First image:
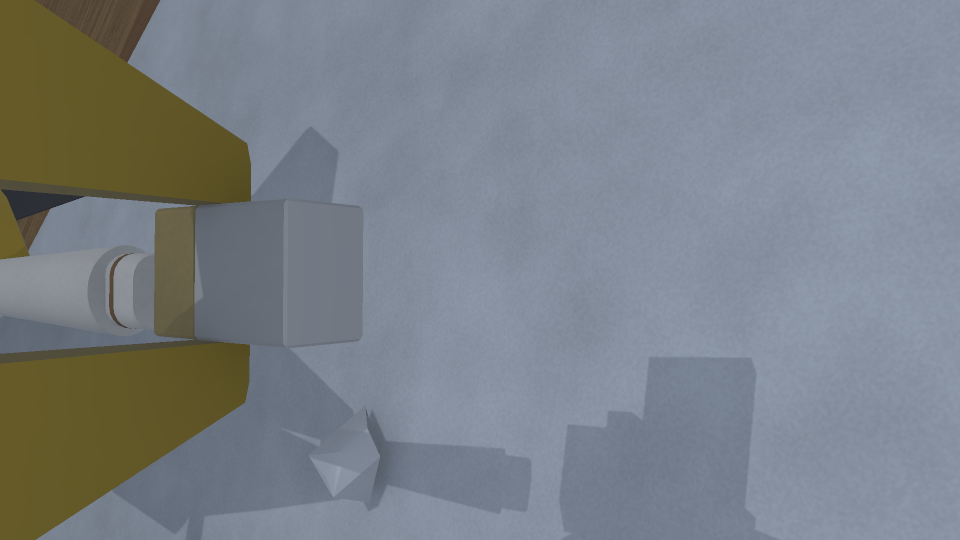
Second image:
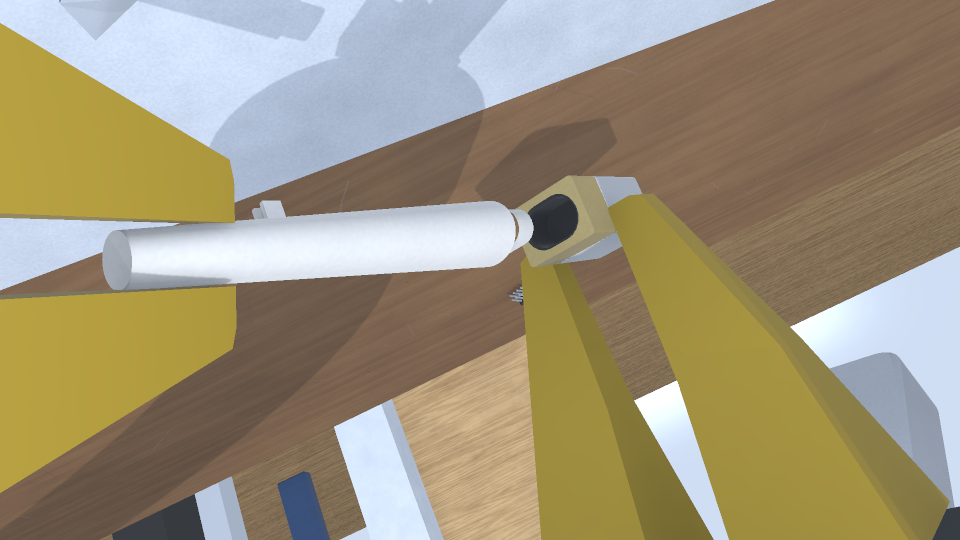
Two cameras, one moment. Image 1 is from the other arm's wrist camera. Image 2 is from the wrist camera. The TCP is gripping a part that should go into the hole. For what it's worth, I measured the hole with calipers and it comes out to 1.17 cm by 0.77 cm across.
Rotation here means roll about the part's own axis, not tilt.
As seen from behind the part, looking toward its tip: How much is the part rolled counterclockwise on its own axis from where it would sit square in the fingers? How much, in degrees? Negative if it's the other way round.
24
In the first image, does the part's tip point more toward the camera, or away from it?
toward
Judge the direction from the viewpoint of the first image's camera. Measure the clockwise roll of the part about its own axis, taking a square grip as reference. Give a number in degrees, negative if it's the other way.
24
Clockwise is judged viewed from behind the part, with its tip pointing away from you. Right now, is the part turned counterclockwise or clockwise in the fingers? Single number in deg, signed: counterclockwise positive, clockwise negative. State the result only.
24
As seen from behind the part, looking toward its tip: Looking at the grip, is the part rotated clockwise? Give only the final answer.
no
